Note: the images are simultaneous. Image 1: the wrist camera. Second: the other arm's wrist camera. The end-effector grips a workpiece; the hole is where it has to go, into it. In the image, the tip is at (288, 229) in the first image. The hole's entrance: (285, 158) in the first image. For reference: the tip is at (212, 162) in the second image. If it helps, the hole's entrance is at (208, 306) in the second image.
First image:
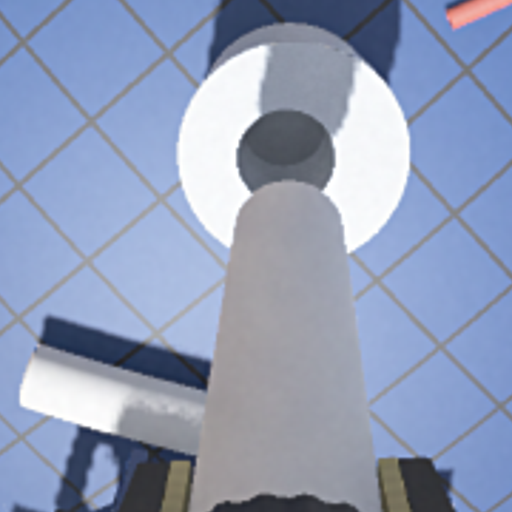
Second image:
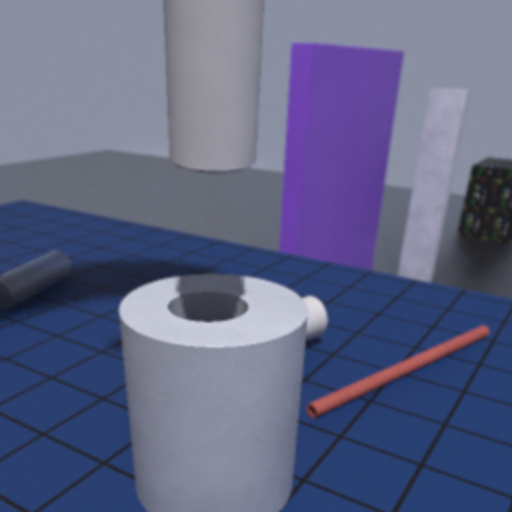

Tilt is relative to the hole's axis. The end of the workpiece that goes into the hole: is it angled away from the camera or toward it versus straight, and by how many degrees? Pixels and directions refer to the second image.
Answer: Away from the camera, 7°
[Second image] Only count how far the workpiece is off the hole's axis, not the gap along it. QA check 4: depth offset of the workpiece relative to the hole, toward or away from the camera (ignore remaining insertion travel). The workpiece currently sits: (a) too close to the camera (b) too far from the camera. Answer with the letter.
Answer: a
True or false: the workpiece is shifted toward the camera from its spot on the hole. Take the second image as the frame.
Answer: True
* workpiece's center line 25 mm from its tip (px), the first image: (288, 285)
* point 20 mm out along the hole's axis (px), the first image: (287, 177)
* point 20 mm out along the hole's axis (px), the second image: (207, 239)
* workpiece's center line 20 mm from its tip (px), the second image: (213, 71)
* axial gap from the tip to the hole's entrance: 41.0 mm
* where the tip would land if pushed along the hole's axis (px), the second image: (213, 313)
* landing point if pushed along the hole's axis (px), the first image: (286, 182)
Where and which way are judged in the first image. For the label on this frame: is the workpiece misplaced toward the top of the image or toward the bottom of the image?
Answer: Bottom
